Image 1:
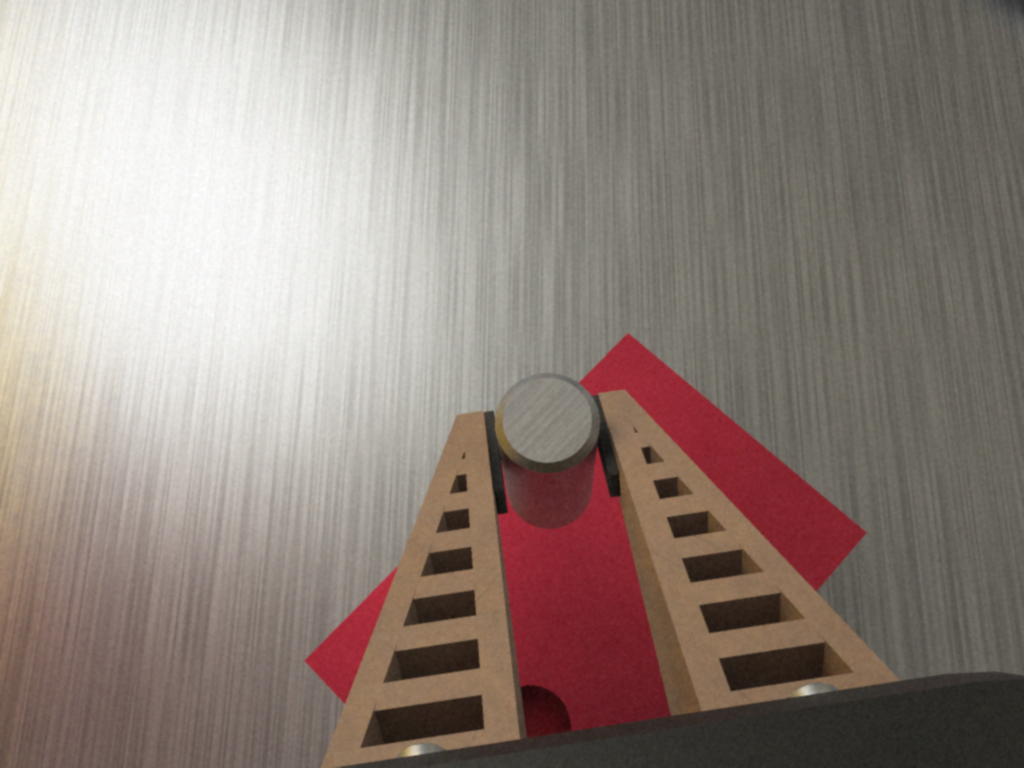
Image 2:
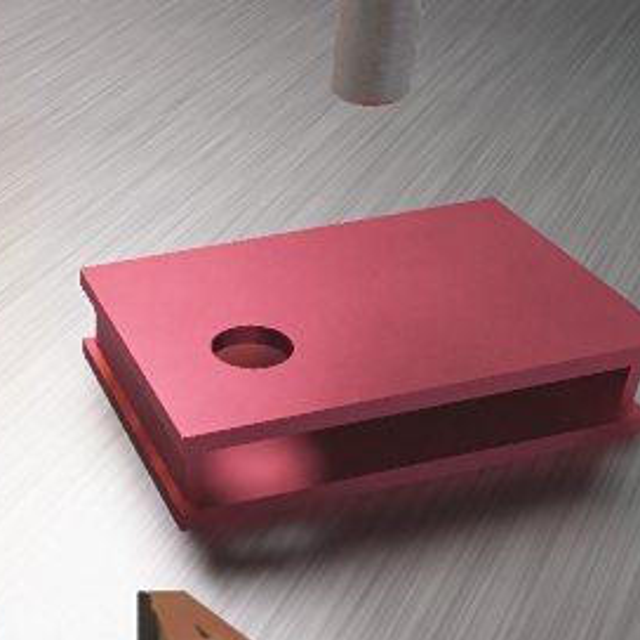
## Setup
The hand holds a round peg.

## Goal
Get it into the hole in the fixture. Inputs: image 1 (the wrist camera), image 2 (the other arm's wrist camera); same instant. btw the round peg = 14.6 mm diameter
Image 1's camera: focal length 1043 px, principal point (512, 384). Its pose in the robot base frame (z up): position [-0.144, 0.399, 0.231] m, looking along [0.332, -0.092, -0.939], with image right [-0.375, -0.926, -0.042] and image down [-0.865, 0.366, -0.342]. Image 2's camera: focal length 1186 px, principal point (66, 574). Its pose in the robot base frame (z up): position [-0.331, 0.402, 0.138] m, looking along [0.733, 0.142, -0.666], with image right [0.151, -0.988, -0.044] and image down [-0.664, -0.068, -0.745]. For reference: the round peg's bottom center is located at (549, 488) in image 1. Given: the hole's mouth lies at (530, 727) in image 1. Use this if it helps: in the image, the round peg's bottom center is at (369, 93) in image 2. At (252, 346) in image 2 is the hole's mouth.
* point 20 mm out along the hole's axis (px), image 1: (527, 723)
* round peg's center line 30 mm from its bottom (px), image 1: (547, 437)
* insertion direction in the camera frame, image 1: [0.04, 0.34, 0.94]
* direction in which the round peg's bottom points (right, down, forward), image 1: [0.04, 0.34, 0.94]
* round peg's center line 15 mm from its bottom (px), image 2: (379, 7)
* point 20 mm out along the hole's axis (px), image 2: (258, 246)
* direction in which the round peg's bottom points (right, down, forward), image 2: [0.04, 0.75, 0.67]
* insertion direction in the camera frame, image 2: [0.04, 0.75, 0.67]
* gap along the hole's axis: 34 mm
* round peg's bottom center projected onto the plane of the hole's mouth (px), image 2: (348, 264)
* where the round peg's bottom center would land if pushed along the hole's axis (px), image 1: (550, 530)
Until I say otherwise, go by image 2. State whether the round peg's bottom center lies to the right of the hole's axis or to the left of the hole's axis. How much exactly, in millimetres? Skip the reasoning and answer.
right, 17 mm
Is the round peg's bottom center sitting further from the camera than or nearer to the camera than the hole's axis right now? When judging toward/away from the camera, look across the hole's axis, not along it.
further
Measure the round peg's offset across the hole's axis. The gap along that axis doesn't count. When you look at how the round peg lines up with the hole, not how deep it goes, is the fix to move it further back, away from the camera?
No
